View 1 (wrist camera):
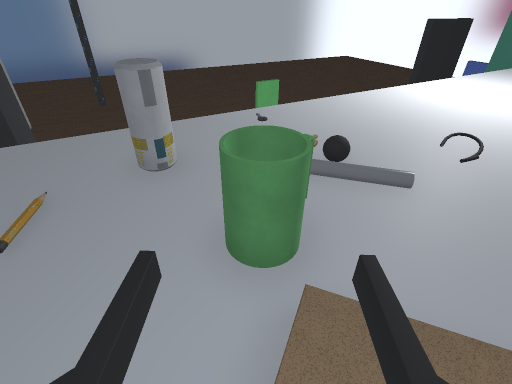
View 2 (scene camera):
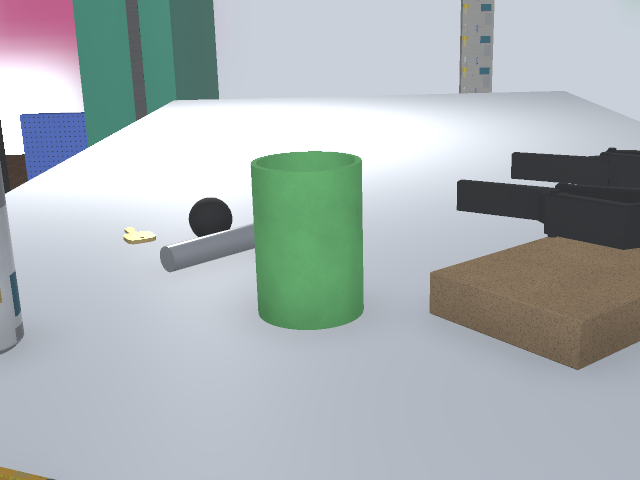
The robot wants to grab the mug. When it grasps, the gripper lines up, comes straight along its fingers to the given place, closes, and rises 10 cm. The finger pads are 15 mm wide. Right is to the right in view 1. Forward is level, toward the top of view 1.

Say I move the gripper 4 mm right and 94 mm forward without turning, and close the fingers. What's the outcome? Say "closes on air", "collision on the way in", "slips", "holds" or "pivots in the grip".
slips

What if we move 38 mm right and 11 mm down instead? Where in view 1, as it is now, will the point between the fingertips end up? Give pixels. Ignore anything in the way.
(343, 284)

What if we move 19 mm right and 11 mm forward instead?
(299, 247)
